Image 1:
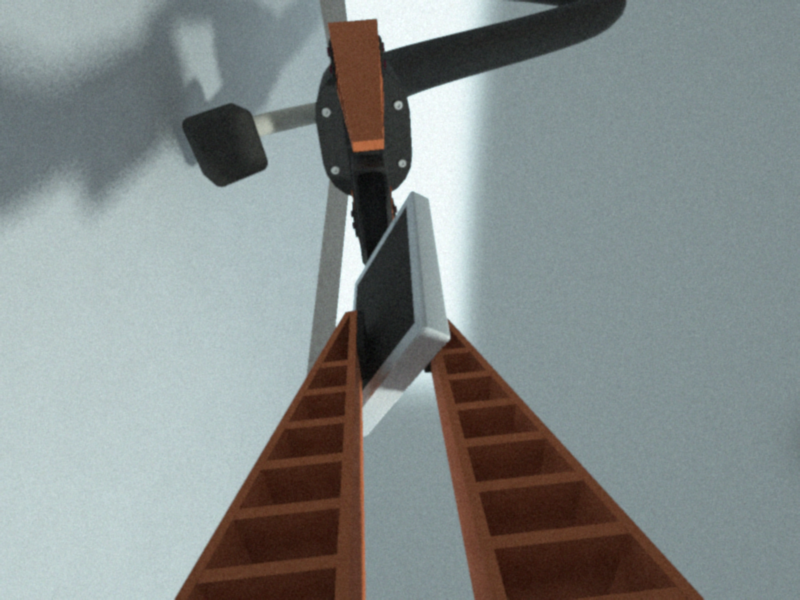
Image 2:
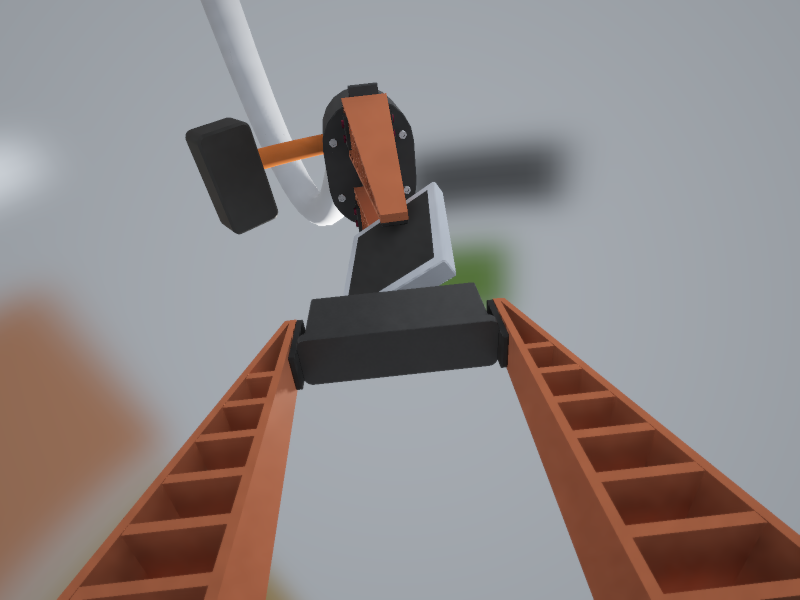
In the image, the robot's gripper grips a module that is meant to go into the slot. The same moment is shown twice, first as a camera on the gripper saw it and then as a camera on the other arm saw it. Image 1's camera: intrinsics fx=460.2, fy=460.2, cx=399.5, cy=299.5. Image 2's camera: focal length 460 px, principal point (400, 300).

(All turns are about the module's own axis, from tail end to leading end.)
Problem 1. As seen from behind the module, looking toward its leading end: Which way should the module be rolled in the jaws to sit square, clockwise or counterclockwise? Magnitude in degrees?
Counterclockwise, 32 deg
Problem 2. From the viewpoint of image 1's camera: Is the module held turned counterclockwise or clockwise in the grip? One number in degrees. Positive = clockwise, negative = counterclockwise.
32
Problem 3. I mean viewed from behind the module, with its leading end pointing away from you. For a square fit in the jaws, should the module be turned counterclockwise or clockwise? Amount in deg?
Counterclockwise, 32 deg
